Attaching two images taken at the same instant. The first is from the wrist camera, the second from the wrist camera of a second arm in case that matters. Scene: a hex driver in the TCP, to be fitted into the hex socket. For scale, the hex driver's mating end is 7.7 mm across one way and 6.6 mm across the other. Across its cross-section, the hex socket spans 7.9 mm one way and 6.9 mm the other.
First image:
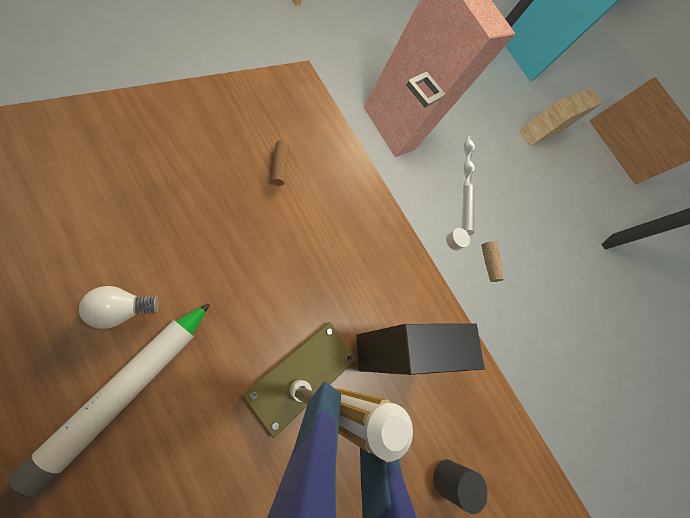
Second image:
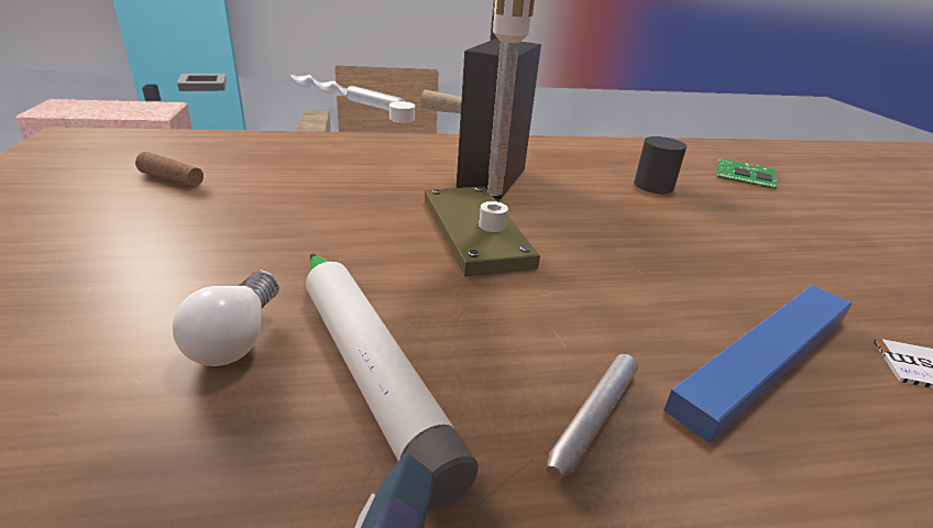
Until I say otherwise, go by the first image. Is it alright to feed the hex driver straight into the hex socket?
Not yet. Roll the hex driver 16° clockwise, as seen from its rear end. Move the hex driver 3.3 mm right and 0.6 mm up in the image. Then slide it straight in.
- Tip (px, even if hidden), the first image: (300, 393)
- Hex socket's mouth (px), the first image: (302, 391)
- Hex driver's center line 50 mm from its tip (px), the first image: (319, 401)
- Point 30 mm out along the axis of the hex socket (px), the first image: (312, 395)
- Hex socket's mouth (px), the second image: (494, 207)
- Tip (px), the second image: (494, 193)
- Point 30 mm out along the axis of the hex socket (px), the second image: (500, 148)
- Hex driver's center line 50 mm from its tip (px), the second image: (505, 85)
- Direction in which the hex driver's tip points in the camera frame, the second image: [-0.06, 0.85, 0.52]
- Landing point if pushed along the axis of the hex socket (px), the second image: (493, 210)
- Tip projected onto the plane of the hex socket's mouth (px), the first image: (297, 392)
